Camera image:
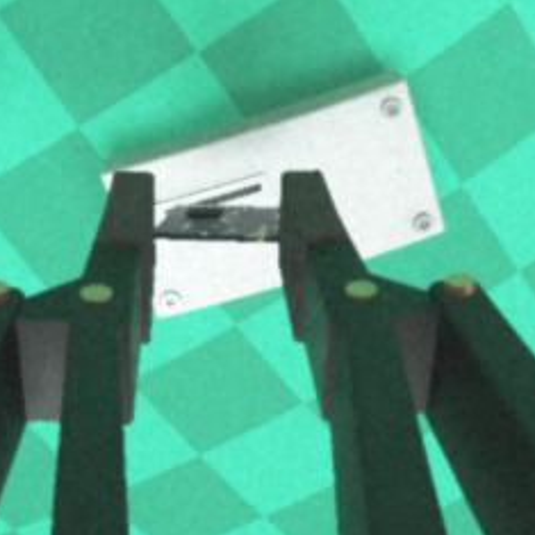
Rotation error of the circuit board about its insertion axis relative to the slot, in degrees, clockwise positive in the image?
+18

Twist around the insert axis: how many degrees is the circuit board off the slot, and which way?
18°, clockwise

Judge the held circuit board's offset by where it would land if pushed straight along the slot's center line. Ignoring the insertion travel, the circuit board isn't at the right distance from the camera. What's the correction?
Move it farther from the camera.

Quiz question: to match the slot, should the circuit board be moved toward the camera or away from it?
Away from it

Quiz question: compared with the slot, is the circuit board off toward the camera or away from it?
Toward it

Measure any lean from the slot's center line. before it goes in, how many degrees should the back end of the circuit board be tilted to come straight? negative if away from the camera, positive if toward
-17°

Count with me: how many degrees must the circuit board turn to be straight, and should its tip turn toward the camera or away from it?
17 degrees, toward the camera.

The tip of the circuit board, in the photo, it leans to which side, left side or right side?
right

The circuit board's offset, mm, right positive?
3.3 mm

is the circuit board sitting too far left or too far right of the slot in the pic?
too far right

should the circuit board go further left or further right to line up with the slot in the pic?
further left
